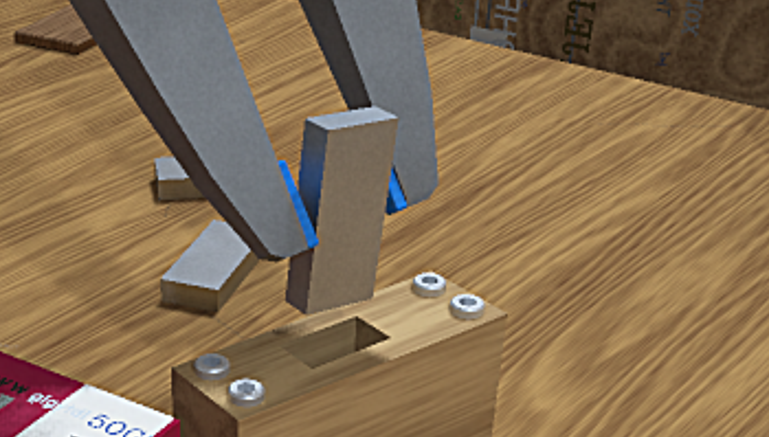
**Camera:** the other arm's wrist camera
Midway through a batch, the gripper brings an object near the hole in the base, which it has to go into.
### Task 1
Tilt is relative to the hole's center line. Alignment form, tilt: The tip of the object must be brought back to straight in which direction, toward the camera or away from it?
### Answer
The tip must be brought back 4° away from the camera.
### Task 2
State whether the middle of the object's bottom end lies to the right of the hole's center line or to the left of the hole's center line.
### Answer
left
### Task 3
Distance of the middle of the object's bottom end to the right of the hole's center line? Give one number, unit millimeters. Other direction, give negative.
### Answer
-2
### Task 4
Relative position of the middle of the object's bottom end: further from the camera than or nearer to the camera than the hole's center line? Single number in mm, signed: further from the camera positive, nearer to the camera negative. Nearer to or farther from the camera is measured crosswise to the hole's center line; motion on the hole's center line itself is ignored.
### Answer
-5
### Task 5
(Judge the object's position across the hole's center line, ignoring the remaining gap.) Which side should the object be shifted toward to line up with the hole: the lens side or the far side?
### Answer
the far side
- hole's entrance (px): (335, 341)
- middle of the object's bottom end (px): (328, 300)
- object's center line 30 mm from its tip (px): (348, 144)
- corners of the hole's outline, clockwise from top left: (278, 345), (356, 315), (391, 337), (312, 369)
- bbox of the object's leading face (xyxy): [284, 285, 372, 315]
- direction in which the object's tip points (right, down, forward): [-0.03, 0.87, 0.49]
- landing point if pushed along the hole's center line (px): (326, 354)
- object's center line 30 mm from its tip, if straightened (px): (336, 147)
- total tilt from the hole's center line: 6°
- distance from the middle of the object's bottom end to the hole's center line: 5 mm
